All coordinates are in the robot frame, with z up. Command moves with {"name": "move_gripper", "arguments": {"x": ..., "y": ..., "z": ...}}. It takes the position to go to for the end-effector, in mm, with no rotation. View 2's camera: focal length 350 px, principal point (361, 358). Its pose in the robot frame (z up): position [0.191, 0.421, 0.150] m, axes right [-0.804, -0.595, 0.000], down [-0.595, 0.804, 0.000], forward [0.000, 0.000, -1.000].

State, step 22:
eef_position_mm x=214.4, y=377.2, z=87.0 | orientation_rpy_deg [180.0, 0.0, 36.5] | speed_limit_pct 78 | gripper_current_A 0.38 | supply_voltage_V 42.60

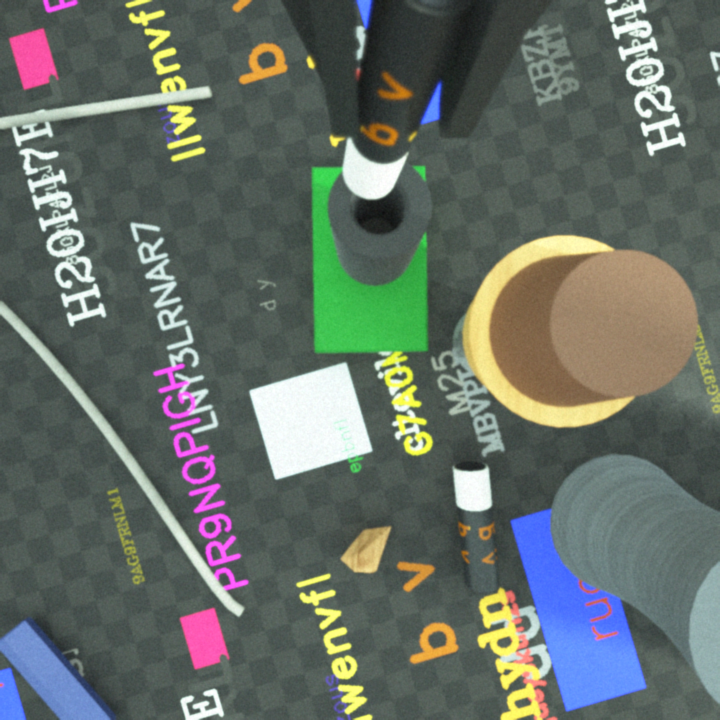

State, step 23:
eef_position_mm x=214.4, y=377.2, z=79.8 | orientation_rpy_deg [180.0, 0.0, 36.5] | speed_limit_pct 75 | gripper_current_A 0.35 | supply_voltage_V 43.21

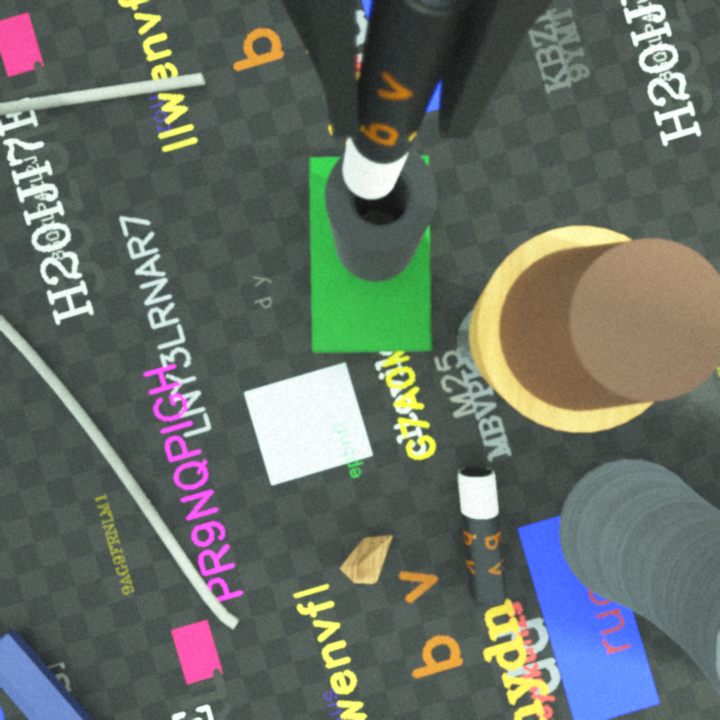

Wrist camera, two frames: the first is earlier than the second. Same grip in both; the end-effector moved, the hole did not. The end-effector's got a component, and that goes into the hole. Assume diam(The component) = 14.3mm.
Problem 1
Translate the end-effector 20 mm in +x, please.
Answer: {"name": "move_gripper", "arguments": {"x": 234.4, "y": 377.2, "z": 79.8}}
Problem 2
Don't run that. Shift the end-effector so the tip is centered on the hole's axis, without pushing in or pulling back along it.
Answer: {"name": "move_gripper", "arguments": {"x": 208.7, "y": 379.6, "z": 79.8}}
